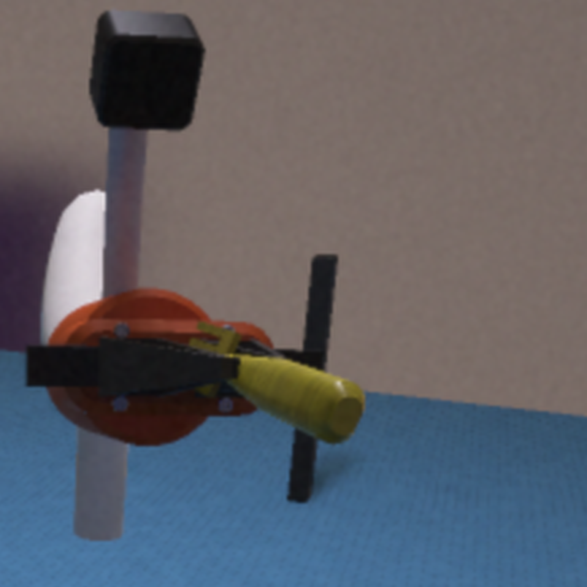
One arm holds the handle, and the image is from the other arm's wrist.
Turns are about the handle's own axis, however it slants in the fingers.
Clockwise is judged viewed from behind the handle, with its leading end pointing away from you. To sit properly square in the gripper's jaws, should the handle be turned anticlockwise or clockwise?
clockwise
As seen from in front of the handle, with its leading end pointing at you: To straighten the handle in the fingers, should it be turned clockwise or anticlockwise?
anticlockwise
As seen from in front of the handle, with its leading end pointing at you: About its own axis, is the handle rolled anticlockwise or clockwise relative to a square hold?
clockwise
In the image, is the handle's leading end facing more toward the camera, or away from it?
toward
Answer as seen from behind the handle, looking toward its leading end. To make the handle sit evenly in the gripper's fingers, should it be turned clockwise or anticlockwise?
clockwise
